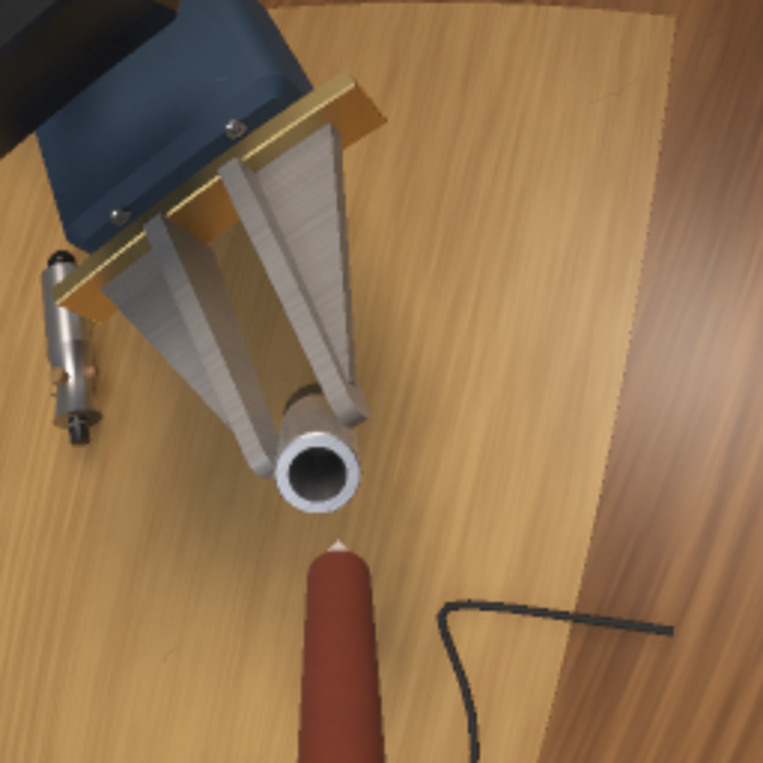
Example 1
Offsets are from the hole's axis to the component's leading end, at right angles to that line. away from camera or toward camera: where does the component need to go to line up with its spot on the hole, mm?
toward camera, 2 mm
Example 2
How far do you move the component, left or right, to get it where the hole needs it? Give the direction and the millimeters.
4 mm left
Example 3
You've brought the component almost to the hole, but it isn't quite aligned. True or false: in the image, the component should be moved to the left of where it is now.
True
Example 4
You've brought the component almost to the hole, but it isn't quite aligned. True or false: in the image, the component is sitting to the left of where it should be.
False
